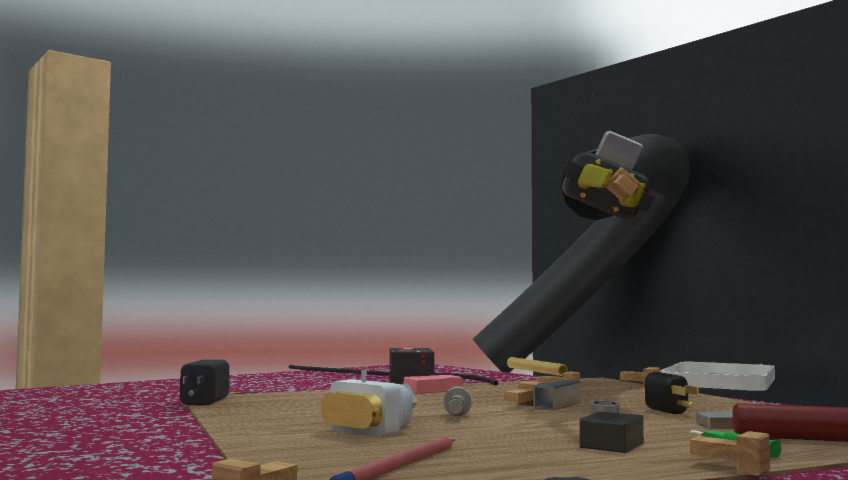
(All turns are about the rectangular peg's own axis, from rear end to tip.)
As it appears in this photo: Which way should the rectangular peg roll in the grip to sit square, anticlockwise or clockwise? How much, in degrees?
18 deg anticlockwise
